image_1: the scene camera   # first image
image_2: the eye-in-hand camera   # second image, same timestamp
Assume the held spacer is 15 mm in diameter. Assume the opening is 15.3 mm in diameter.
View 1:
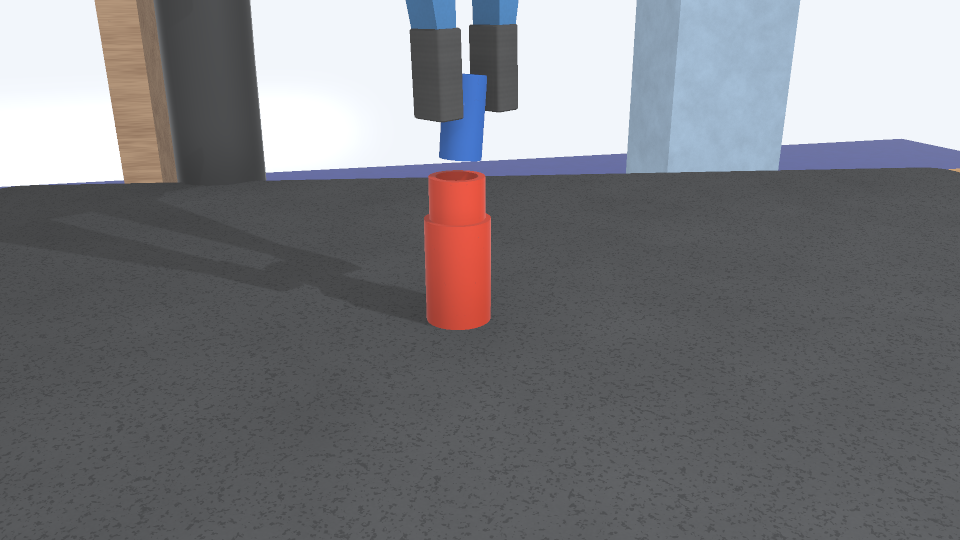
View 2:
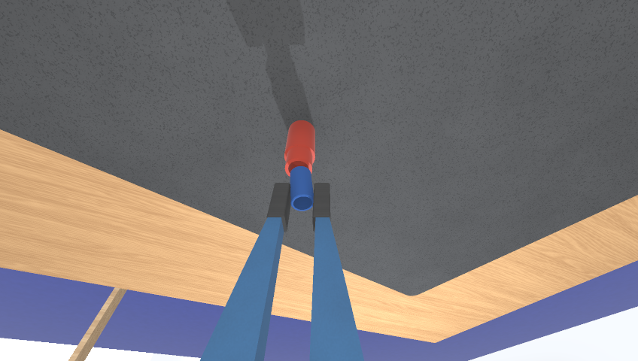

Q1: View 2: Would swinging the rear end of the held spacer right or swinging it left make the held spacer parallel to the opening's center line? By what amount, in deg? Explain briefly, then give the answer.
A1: Tip at (300, 174)
20 mm back along its center line: (302, 193)
If it were straight, that would be at (298, 193)
The difference has a component of 3.1 px right
At about 1.53 px/mm, that's 3.1 / 1.53 = 2.0 mm
Its rear end leans asin(2.0 / 20) = 6° that way, so its tip points left
=> Left, 6°
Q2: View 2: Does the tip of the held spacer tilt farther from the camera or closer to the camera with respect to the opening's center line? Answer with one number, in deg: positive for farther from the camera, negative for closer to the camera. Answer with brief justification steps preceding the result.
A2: If it were straight, the held spacer would be seen about 40° from end-on
It's seen about 39° from end-on
Its rear end leans 40 - 39 = 1° closer to the camera, so its tip points farther from the camera
=> 1
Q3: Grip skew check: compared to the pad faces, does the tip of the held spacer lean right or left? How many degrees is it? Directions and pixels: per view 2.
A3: Left, 8°
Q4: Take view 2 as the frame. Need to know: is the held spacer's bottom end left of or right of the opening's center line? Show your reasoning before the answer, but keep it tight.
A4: Tip at (300, 174), opening at (298, 169)
Gap along the axis ≈ 6.0 mm
Pushed straight in, it lands at (300, 169)
Its miss has a component of 2.2 px right
Scale that way ≈ 1.36 px/mm
Offset = 2.2 / 1.36 = 1.6 mm
=> Right
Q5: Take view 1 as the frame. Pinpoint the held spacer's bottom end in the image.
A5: (460, 158)
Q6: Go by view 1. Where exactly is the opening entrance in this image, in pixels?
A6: (456, 176)
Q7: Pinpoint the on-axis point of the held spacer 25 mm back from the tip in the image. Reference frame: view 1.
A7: (464, 85)
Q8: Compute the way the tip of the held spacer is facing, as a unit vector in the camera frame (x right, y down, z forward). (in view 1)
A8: [-0.07, 0.96, 0.26]
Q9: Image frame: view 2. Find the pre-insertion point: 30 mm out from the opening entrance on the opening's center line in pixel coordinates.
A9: (296, 198)
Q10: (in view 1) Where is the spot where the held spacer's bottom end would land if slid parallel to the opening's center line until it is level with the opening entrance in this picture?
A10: (460, 175)
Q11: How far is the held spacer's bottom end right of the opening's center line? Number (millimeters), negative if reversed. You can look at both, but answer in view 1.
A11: 1.3
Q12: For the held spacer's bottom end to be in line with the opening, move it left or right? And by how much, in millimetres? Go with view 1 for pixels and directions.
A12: Left, 1.3 mm
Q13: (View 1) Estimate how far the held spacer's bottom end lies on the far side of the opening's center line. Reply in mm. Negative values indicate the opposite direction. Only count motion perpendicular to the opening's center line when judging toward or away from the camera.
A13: 0.9
